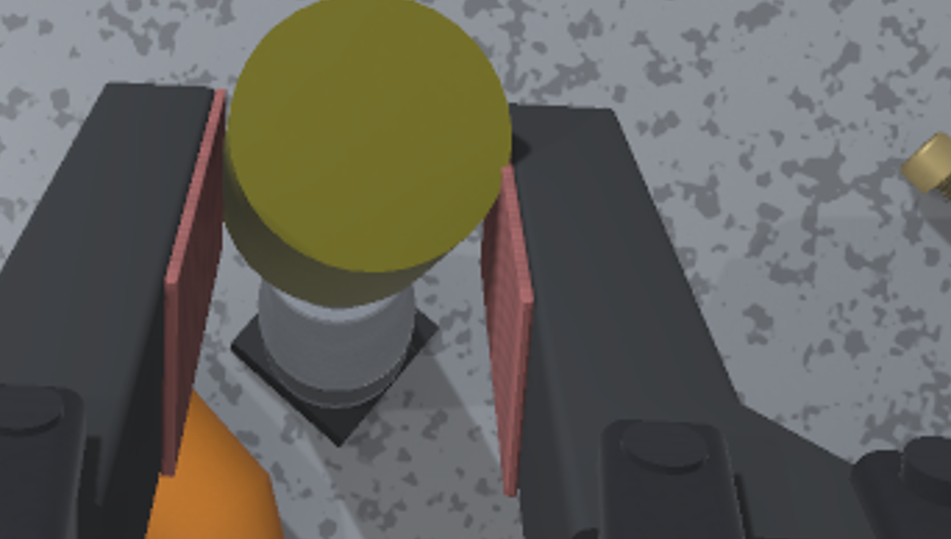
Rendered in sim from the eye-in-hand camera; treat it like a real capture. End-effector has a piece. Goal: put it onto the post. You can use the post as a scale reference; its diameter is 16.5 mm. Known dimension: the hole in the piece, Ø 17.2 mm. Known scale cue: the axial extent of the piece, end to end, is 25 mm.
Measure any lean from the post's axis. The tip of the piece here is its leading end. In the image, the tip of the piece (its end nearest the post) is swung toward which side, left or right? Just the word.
left
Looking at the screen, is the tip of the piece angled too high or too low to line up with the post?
Too high
